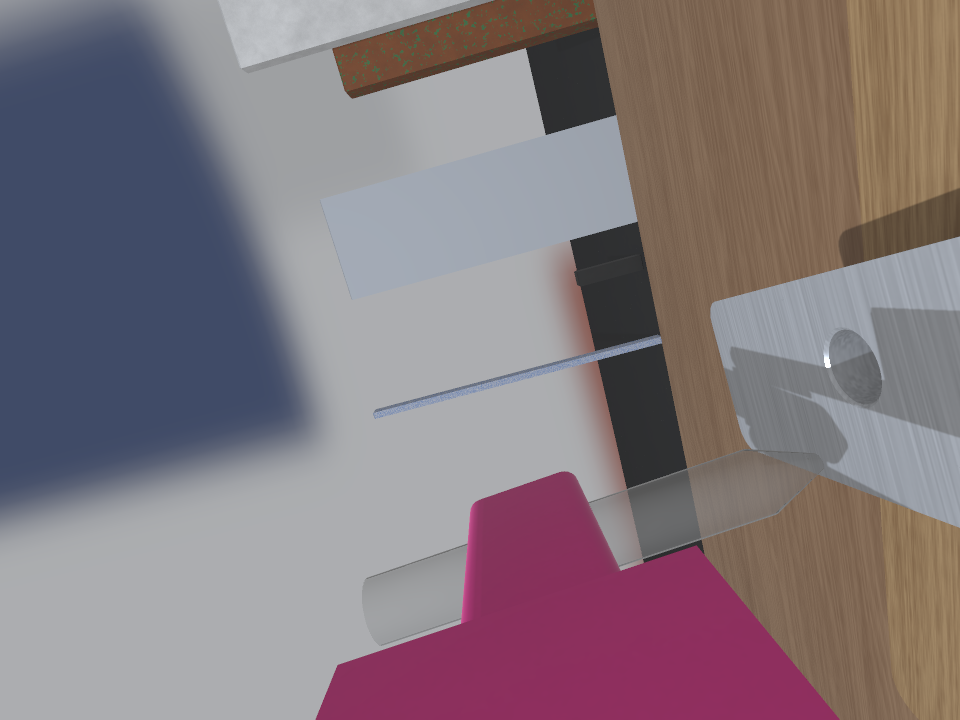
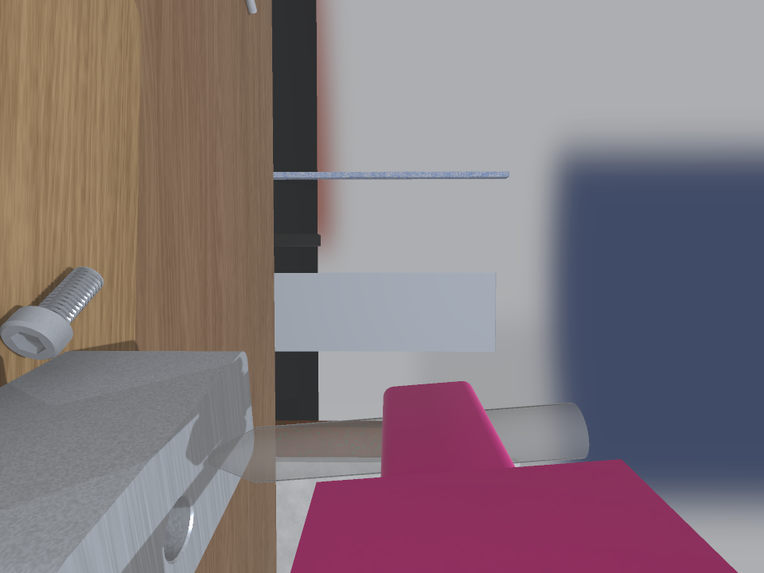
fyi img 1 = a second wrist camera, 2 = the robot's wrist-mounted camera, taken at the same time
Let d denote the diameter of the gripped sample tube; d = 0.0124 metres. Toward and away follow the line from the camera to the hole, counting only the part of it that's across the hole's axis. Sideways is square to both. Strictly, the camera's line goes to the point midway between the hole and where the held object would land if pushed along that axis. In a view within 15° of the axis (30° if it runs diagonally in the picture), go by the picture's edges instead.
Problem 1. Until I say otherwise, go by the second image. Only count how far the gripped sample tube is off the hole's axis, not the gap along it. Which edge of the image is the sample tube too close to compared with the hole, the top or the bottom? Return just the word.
top
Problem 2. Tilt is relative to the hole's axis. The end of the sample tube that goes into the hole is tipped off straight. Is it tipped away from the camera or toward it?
away
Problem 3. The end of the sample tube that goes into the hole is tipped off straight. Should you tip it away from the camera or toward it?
toward
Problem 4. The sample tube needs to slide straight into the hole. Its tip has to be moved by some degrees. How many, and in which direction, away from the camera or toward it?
3 degrees, toward the camera.
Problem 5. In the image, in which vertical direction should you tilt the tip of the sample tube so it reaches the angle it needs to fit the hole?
Up
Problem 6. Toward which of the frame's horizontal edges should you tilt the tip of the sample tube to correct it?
Toward the top edge
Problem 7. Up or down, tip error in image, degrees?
Down 4°
